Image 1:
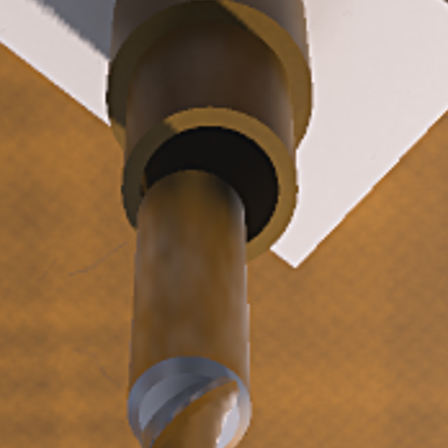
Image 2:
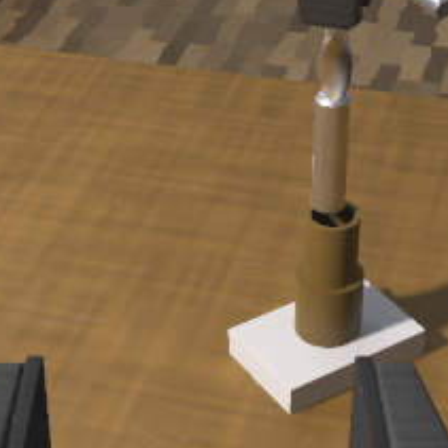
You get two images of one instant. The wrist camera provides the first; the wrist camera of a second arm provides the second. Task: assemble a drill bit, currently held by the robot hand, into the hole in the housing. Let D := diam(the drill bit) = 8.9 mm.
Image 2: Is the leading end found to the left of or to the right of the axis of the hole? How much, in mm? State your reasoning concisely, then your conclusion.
Leading end at (327, 206), hole at (332, 214)
Gap along the axis ≈ 1.1 mm
Pushed straight in, it lands at (327, 210)
Its miss has a component of 5.1 px left
Scale that way ≈ 3.83 px/mm
Offset = 5.1 / 3.83 = 1.3 mm
=> 1.3 mm left

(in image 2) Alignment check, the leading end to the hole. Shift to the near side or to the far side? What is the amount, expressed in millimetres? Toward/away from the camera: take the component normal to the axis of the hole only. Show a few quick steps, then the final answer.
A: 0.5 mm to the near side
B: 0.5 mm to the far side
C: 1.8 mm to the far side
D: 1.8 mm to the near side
Image 2: leading end at (327, 206), hole at (332, 214)
Image 1: leading end at (191, 215), hole at (209, 190)
Let g be the gap along the axis, d the offset away from image 2's camera, and s the offset to the right in image 2
s ≈ -1.3 mm
In image 2 it looks 1.9 mm out along the axis: 0.83 g + 0.56 d = 1.9
In image 1 it looks -1.5 mm across the axis (right is positive): -0.98 d - 0.22 s = -1.5
Solving: g = 1.1 mm, d = 1.8 mm
=> D
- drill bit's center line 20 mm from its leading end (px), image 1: (190, 330)
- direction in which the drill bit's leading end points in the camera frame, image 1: [0.00, -0.57, 0.82]
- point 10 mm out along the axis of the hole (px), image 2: (334, 181)
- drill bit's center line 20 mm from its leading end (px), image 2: (330, 140)
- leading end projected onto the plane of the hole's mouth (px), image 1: (191, 209)
